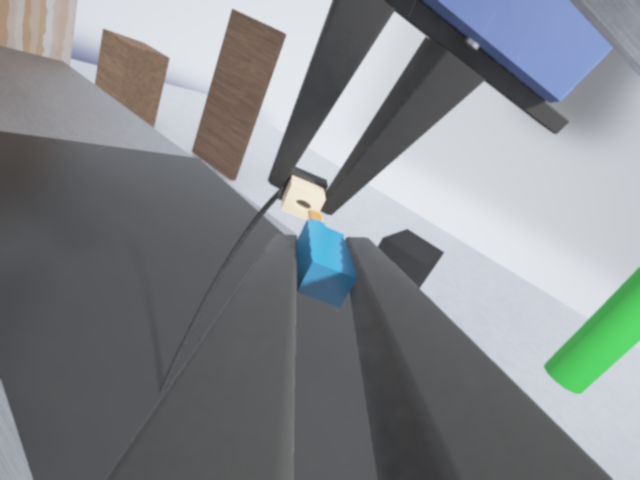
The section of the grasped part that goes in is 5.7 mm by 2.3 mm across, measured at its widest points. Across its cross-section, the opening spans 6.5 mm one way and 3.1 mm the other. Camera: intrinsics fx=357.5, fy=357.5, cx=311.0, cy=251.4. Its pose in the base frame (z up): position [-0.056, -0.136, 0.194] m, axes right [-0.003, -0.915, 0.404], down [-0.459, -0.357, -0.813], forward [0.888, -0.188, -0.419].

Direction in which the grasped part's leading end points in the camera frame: [-0.05, -0.43, 0.90]
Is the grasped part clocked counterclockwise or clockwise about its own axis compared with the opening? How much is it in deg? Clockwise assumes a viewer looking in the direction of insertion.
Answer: Clockwise, 1°
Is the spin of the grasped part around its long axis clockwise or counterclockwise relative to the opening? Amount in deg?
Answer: Clockwise, 1°
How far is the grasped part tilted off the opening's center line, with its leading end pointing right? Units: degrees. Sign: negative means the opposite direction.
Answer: -1
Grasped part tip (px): (314, 213)
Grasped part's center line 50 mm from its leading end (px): (326, 282)
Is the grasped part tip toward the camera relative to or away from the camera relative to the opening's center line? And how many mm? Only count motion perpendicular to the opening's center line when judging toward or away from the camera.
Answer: Toward, 1.7 mm
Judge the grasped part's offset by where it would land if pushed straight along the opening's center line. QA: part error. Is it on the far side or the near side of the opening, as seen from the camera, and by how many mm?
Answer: Near side, 1.7 mm
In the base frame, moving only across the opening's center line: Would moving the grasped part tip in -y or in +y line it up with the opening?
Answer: +y
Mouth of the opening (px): (303, 204)
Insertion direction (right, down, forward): [-0.03, -0.48, 0.88]
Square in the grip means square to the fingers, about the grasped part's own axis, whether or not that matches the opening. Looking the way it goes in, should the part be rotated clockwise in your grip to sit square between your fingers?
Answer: No
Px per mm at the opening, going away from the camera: 2.4
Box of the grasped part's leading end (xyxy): [308, 209, 320, 216]
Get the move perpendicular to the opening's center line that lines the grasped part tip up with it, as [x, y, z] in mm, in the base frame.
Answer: [0.0, 3.1, -3.4]
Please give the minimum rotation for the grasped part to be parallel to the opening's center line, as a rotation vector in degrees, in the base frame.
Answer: [0, -4, 0]
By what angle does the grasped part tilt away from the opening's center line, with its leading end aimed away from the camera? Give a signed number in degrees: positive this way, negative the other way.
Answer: 4
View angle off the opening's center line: 21°
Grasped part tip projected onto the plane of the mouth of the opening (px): (313, 200)
